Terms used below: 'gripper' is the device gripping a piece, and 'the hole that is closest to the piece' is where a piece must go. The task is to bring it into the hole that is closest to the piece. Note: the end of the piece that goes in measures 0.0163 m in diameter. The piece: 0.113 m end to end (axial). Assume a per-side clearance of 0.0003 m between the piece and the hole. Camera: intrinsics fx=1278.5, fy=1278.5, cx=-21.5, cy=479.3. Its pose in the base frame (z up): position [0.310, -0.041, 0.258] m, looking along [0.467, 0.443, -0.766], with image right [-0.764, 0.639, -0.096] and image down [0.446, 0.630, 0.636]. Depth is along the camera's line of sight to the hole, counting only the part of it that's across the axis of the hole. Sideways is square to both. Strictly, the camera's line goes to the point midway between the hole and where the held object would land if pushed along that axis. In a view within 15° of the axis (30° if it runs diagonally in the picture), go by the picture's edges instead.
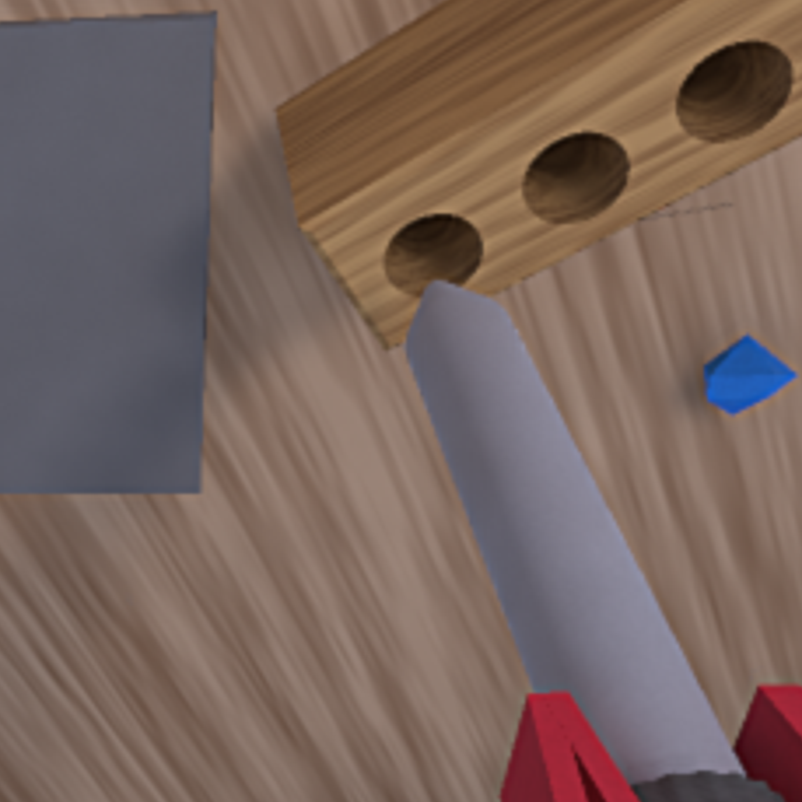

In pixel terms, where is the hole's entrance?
(432, 256)
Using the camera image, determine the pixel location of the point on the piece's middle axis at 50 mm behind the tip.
(521, 481)
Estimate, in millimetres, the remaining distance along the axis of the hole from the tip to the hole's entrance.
15.3 mm
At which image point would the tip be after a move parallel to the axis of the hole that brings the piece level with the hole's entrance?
(421, 245)
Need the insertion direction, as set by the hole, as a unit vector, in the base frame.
[0.00, 0.00, -1.00]
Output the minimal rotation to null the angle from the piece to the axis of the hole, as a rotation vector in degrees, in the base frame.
[1, 2, 0]
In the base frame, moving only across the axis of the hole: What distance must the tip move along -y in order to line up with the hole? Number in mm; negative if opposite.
-3.2
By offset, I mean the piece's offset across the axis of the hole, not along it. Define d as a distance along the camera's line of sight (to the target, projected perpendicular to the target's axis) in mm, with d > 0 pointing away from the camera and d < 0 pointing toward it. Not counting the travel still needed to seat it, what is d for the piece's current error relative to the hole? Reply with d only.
-3.0
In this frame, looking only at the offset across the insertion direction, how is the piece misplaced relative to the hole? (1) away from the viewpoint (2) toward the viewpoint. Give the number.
2
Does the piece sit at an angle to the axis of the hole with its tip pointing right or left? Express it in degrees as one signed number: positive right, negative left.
-3
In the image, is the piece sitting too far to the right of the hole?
No
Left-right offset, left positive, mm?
1.2 mm
